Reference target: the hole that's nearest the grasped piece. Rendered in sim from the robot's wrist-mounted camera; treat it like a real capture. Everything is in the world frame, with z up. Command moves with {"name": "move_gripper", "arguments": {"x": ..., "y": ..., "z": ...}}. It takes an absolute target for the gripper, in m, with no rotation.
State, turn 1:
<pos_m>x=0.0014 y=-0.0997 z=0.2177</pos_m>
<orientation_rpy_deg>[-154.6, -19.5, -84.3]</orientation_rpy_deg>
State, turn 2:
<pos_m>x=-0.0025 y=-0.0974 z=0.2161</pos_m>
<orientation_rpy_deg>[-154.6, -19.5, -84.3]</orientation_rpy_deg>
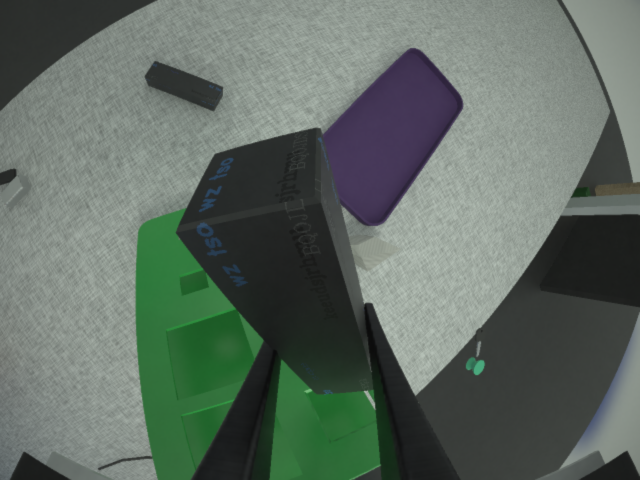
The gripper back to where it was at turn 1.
{"name": "move_gripper", "arguments": {"x": 0.0014, "y": -0.0997, "z": 0.2177}}

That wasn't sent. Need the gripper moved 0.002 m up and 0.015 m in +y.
{"name": "move_gripper", "arguments": {"x": -0.0025, "y": -0.0824, "z": 0.2181}}
